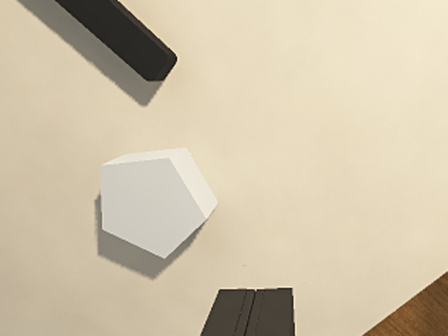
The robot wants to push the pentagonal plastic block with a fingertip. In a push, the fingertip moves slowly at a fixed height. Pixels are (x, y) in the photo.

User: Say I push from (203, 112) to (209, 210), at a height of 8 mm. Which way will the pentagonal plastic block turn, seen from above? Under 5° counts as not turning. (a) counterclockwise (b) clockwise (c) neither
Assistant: b

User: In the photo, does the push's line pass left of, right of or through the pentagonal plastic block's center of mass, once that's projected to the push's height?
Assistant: Right of it

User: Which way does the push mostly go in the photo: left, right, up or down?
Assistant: down
